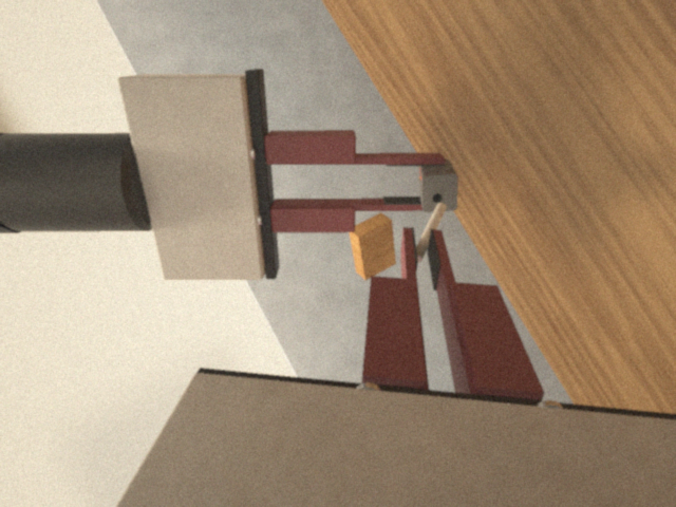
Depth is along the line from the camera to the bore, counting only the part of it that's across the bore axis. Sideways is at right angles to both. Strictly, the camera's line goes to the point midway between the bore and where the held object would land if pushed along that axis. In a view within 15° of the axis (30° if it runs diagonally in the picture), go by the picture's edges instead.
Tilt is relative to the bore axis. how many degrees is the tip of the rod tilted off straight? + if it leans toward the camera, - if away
+3°

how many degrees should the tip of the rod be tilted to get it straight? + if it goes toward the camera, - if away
-3°

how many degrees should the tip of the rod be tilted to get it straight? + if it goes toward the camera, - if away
-3°

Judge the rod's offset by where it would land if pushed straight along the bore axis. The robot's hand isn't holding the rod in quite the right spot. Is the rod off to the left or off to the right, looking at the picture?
It's off to the right.

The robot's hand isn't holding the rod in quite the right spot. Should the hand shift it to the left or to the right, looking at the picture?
It should shift it to the left.

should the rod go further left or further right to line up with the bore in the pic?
further left

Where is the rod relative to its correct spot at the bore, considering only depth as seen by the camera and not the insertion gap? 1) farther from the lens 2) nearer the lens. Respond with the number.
1

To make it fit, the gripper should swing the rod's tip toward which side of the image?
Left

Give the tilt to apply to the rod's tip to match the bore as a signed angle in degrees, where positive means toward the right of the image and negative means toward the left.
-20°
